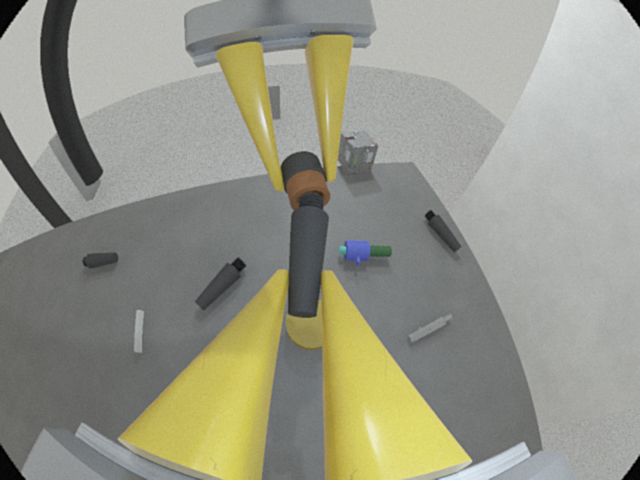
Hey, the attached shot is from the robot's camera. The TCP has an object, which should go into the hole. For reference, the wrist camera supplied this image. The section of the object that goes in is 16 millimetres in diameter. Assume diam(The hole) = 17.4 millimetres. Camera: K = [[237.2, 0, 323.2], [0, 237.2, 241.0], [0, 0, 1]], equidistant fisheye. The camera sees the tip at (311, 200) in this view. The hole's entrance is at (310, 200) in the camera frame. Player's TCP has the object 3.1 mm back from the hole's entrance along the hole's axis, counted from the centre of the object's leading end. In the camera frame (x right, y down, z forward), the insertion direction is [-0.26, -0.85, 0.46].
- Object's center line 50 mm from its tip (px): (305, 274)
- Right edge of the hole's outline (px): (323, 196)
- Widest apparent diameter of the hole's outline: 26 px
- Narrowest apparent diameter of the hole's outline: 16 px
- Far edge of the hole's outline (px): (312, 207)
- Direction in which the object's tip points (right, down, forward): [0.04, -0.86, 0.51]
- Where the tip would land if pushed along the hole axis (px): (310, 197)
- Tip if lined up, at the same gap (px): (311, 204)

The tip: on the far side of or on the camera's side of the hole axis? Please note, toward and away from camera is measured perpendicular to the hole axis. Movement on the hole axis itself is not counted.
Camera's side

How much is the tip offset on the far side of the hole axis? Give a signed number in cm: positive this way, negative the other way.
-0.36

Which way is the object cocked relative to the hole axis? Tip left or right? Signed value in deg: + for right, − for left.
17.1

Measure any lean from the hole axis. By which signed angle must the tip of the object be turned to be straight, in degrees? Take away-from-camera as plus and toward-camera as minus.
-4.8°

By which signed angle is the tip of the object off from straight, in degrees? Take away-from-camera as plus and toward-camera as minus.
+4.8°
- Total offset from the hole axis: 0.37 cm
